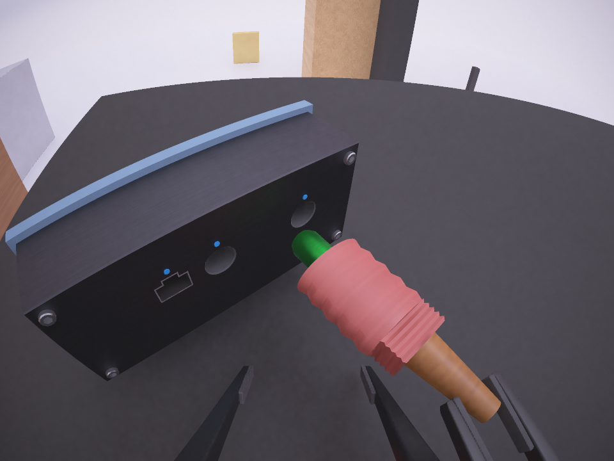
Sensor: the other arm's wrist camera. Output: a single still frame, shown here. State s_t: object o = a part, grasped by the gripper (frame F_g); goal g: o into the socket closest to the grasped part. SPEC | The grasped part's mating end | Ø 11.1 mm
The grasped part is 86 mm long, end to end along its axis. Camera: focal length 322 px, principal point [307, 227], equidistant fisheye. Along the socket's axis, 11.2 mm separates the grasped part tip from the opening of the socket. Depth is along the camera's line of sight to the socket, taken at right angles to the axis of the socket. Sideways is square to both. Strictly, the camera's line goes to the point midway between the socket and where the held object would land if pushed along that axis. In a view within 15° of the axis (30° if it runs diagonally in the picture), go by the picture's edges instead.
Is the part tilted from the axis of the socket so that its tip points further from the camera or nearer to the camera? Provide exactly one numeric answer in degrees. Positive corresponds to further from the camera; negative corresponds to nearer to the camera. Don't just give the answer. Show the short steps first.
If it were straight, the part would be seen about 61° from end-on
It's seen about 61° from end-on
Its tail end leans 61 - 61 = 0°
Answer: 0
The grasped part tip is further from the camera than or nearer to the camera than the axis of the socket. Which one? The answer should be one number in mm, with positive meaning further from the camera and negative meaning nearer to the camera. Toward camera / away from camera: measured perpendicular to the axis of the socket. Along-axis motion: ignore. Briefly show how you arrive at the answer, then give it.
Tip at [301, 239], socket at [303, 214]
Gap along the axis ≈ 11.2 mm
Pushed straight in, it lands at [282, 221]
Its miss has a component of 11.1 px nearer to the camera
Scale that way ≈ 1.41 px/mm
Offset = 11.1 / 1.41 = 7.9 mm
Answer: -7.9
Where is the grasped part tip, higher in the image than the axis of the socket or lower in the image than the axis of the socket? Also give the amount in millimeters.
lower, 7.6 mm
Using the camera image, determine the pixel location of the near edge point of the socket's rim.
[297, 208]
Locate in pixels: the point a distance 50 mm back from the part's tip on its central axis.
[408, 338]
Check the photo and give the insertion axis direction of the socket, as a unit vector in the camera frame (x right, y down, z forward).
[-0.65, -0.58, 0.50]
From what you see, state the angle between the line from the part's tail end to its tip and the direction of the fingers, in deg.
20 degrees
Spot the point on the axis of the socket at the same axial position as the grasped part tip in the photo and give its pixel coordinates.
[322, 230]
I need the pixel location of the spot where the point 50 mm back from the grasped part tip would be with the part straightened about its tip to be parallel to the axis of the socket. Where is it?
[407, 338]
